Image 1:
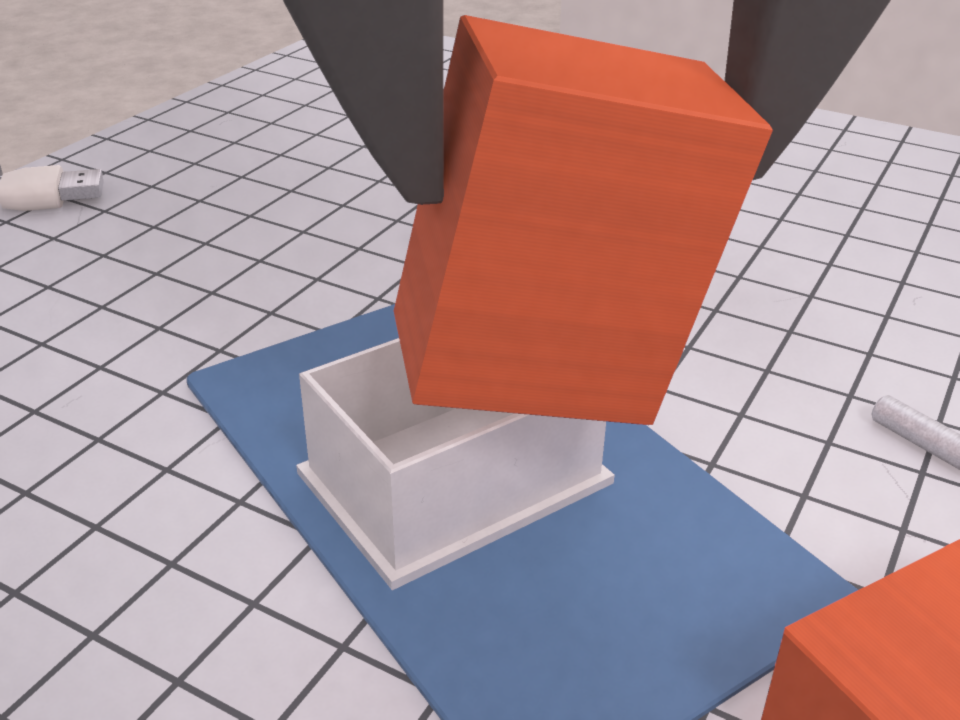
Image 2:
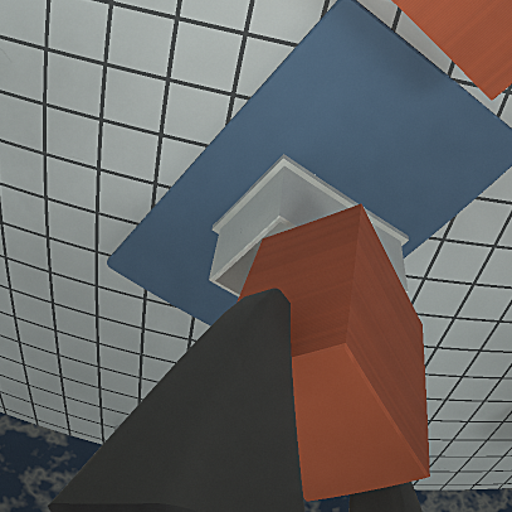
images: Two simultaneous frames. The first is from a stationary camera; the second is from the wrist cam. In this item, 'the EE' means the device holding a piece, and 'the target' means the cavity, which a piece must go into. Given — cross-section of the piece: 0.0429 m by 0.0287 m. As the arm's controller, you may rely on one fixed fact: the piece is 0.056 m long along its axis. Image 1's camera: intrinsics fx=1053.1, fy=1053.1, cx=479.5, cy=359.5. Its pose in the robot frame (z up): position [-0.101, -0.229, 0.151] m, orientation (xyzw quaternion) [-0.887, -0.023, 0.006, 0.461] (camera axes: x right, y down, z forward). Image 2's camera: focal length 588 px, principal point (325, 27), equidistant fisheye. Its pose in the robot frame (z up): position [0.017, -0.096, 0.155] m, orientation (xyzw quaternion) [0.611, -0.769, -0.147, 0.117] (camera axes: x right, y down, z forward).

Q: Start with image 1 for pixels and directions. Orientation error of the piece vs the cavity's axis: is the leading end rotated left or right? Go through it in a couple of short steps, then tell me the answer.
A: Leading end at (518, 368)
50 mm back along its center line: (600, 105)
If it were straight, that would be at (528, 101)
The difference has a component of 72.9 px right
At about 6.52 px/mm, that's 72.9 / 6.52 = 11.2 mm
Its tail end leans asin(11.2 / 50) = 13° that way, so its leading end points left
Answer: Left
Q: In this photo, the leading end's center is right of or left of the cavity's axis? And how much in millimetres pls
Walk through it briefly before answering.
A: Leading end at (518, 368), cavity at (454, 375)
Gap along the axis ≈ 11.8 mm
Pushed straight in, it lands at (516, 420)
Its miss has a component of 62.8 px right
Scale that way ≈ 5.22 px/mm
Offset = 62.8 / 5.22 = 12.0 mm
Answer: 12.0 mm right
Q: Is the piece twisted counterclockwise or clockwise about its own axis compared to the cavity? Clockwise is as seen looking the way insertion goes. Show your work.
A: Across its leading end, its midline runs from (404, 357) to (625, 379)
Matched to the cavity, that would run from (421, 387) to (603, 352)
So it's rolled about 24° clockwise
Answer: Clockwise
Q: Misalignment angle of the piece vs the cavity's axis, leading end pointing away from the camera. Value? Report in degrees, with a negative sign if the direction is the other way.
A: -3
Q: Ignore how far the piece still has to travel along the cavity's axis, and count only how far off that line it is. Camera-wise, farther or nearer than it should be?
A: Nearer
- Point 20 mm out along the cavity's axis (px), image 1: (454, 288)
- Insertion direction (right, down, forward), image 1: [-0.01, 0.82, 0.57]
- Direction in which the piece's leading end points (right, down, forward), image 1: [-0.23, 0.82, 0.52]
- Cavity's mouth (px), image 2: (308, 289)
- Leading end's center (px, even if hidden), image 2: (345, 283)
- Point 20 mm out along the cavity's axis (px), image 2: (307, 339)
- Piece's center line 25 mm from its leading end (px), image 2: (337, 341)
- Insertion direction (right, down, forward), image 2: [0.00, -0.37, 0.93]
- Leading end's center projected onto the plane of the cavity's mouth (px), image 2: (343, 254)
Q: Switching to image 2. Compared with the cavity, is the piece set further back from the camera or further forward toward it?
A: Further forward
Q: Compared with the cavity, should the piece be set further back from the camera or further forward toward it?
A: Further back
